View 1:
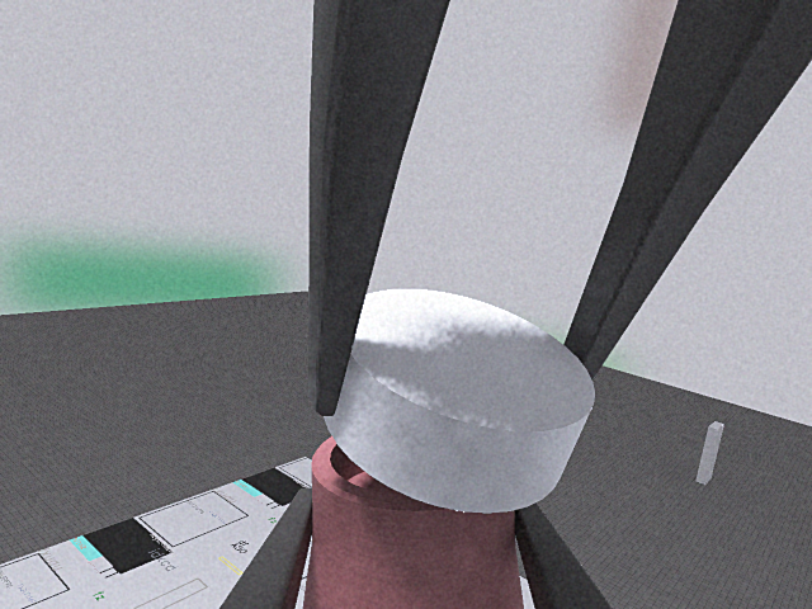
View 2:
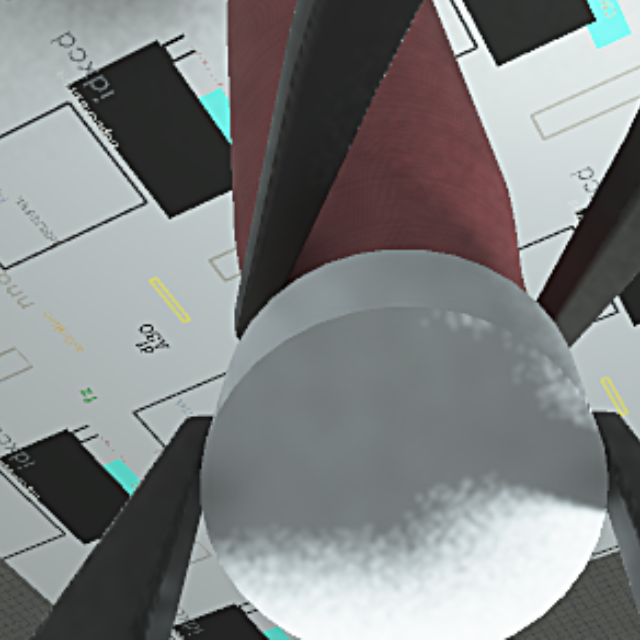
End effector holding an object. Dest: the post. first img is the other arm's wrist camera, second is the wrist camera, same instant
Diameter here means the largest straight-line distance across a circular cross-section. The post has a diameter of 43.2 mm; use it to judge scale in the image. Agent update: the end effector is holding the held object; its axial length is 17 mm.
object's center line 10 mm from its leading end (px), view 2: (403, 458)
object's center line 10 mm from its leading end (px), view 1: (457, 380)
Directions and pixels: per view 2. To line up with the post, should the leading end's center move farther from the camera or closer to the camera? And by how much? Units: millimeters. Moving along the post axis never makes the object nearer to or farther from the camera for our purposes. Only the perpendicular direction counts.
8 mm farther
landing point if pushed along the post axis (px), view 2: (391, 363)
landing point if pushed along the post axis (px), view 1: (442, 467)
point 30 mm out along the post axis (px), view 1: (413, 316)
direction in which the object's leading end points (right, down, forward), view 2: [-0.01, -0.26, 0.97]
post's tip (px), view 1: (413, 453)
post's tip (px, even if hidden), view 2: (410, 399)
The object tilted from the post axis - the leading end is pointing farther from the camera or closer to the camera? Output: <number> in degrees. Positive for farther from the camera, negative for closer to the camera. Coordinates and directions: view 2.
19
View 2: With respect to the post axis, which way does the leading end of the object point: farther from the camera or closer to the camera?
farther
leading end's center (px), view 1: (443, 421)
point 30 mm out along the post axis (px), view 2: (449, 583)
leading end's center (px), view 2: (402, 416)
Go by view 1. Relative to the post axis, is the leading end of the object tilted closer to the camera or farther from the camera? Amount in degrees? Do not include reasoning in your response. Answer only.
13 degrees farther
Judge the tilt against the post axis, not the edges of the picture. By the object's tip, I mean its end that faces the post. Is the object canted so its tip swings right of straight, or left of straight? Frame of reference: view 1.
Left
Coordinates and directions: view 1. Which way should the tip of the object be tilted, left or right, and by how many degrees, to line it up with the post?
Right, 15 degrees
